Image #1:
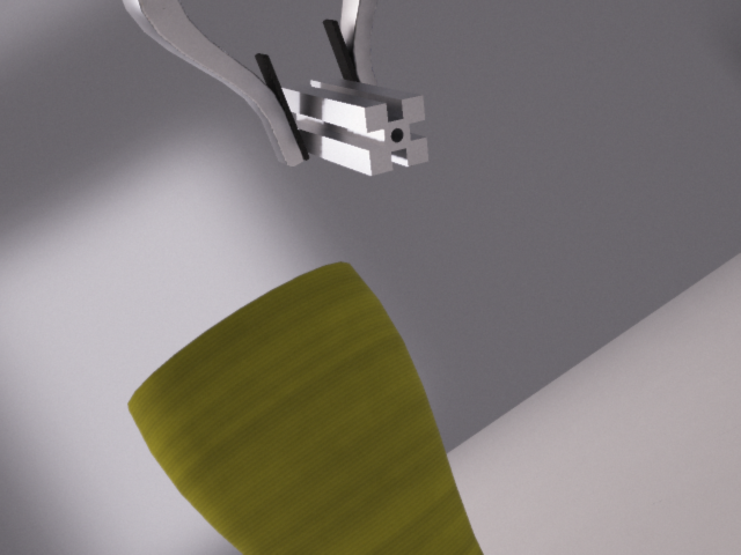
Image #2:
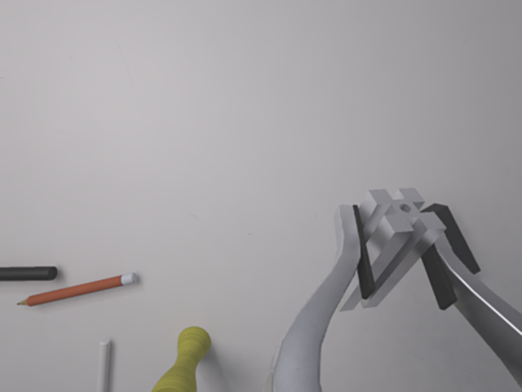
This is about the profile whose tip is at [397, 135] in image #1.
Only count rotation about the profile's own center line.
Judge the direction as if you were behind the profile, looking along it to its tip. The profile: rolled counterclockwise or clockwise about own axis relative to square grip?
counterclockwise

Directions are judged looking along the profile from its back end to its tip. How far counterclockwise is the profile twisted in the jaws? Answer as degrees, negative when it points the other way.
15

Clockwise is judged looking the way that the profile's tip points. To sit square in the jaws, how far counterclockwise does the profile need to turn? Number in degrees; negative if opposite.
-15

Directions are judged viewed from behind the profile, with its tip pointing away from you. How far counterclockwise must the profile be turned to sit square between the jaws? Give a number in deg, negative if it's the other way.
-15
